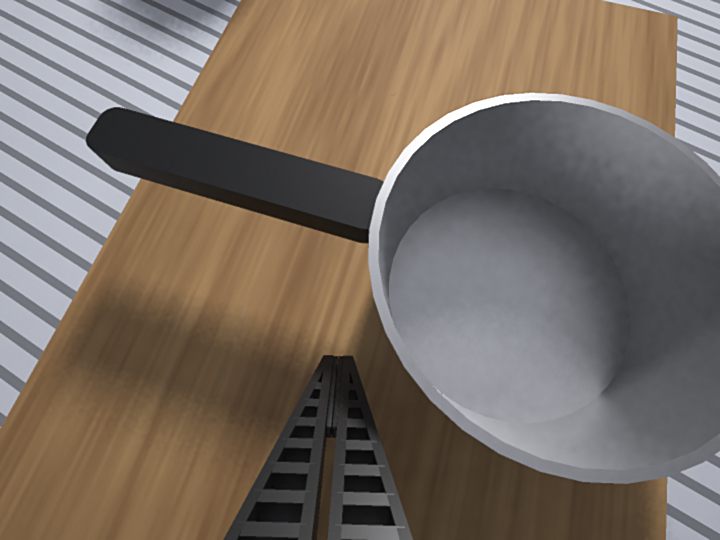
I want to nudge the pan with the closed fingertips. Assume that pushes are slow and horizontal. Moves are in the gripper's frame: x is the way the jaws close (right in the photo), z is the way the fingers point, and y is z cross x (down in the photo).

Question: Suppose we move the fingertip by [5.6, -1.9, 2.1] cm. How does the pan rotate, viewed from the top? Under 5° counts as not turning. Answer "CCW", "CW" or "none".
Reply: none
